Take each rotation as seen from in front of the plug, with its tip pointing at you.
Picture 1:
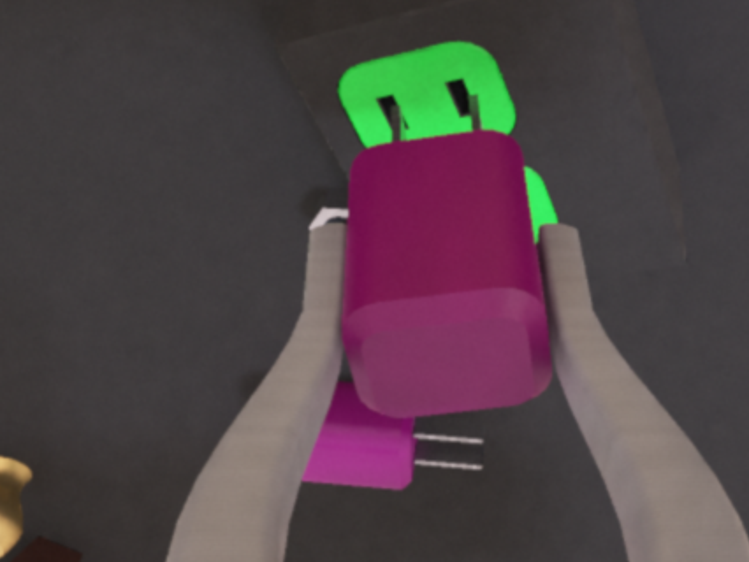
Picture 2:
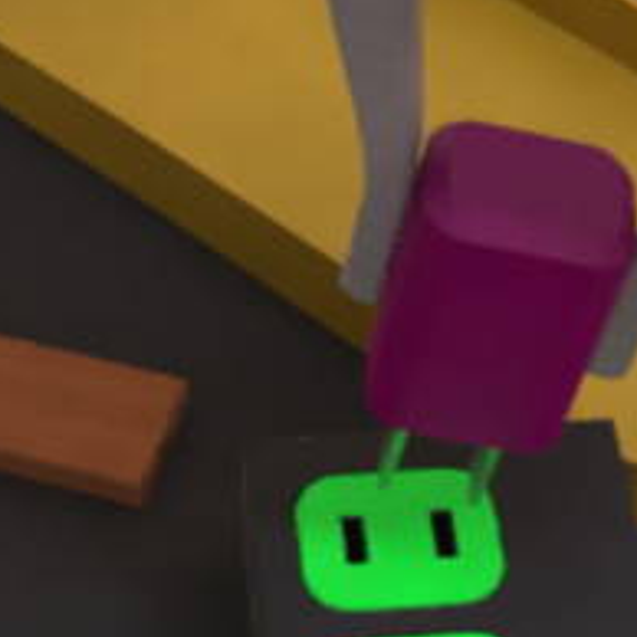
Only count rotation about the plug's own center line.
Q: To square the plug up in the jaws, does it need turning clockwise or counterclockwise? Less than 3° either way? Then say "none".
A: Counterclockwise

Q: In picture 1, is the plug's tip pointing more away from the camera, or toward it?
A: Away

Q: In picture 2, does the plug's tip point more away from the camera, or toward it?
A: Away

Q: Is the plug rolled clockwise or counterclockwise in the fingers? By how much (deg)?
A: 10° clockwise
